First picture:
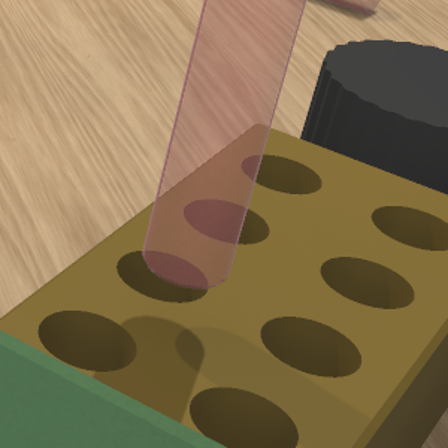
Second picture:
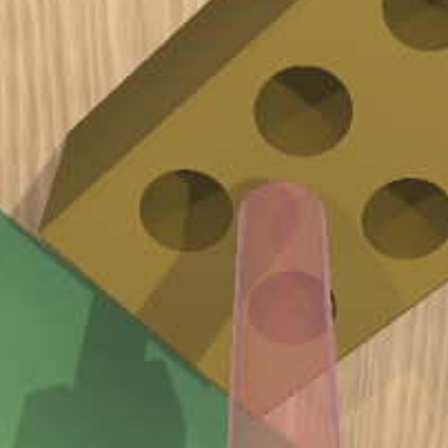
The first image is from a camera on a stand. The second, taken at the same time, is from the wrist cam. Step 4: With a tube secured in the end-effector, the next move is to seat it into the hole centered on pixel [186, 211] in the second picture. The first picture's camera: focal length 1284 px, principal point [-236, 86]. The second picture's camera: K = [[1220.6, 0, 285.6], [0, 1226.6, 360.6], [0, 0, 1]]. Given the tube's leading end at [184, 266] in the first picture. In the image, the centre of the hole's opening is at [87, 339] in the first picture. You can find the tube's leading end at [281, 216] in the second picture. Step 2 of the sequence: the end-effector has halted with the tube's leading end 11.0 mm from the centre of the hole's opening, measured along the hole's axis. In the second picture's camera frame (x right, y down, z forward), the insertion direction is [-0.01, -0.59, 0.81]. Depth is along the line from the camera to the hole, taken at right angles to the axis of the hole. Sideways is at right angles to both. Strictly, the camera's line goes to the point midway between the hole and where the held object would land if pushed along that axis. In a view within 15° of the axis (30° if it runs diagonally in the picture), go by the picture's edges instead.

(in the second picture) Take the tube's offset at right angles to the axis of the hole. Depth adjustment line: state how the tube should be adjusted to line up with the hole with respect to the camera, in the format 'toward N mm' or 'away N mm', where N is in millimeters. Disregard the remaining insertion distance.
away 6.4 mm
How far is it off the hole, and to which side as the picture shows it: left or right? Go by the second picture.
15.9 mm to the right
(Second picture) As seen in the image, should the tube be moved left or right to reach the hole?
Left
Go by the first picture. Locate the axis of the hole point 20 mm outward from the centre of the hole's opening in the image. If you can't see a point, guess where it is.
[110, 238]
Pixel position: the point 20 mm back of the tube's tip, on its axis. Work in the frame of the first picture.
[211, 162]
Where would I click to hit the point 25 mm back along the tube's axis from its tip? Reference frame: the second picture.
[282, 301]
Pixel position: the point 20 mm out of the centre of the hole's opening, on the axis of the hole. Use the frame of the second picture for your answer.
[178, 273]
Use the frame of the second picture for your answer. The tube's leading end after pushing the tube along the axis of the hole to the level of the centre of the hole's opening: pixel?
[281, 184]
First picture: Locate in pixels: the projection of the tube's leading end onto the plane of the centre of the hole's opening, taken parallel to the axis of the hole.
[170, 320]
